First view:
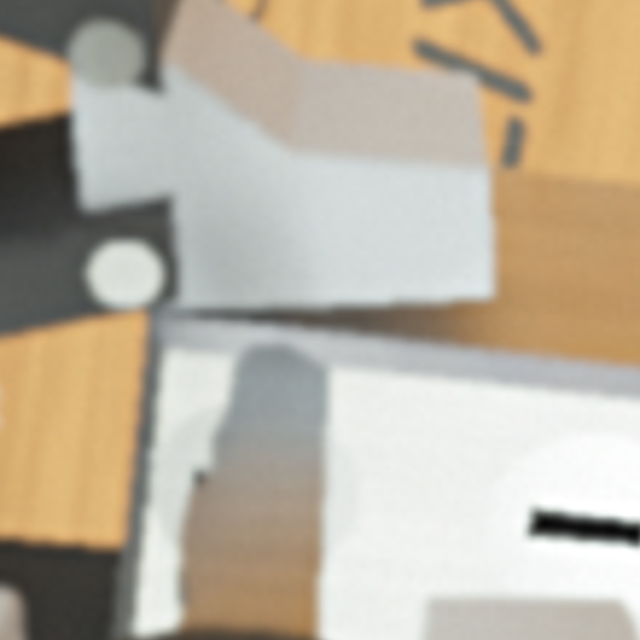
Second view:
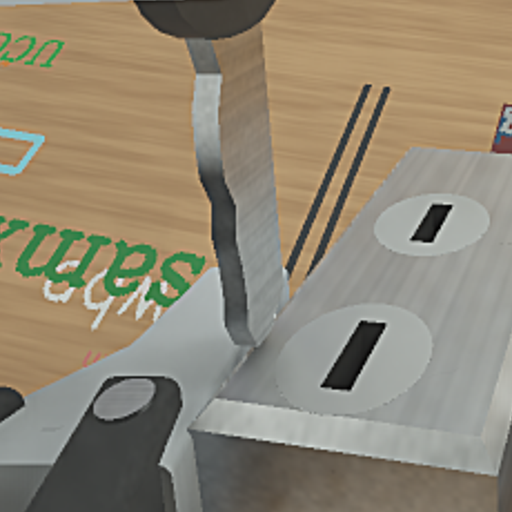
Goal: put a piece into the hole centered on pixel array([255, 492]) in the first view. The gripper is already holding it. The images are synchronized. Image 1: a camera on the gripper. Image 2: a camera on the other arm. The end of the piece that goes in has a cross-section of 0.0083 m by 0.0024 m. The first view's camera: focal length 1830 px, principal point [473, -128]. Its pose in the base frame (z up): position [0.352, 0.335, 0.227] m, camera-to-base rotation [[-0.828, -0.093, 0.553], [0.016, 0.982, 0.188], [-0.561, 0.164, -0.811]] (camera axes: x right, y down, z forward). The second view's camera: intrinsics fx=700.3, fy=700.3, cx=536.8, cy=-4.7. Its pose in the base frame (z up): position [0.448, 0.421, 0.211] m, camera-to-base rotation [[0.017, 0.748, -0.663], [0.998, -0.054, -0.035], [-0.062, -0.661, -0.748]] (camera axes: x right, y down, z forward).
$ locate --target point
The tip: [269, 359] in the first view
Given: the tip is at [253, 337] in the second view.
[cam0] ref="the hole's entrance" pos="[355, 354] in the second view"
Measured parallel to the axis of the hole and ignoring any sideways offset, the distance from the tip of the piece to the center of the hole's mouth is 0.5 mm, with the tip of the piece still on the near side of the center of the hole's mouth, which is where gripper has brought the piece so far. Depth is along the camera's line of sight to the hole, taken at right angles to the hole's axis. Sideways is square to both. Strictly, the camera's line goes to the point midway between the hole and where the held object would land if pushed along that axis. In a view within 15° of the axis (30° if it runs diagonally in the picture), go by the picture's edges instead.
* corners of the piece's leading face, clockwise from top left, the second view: [248, 327], [271, 329], [258, 347], [234, 345]
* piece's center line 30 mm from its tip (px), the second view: [224, 35]
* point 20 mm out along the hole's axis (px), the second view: [341, 158]
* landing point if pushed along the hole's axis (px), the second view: [253, 342]
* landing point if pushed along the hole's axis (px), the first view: [269, 355]
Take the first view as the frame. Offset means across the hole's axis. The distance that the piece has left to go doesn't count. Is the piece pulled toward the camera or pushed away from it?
pulled
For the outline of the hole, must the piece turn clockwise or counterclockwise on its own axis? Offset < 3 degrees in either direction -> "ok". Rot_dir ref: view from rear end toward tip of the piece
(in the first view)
ok
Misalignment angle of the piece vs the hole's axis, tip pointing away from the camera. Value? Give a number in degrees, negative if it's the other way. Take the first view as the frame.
+1
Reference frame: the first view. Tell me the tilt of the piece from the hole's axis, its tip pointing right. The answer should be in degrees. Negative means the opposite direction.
-2
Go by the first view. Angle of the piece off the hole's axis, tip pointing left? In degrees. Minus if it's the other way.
+2
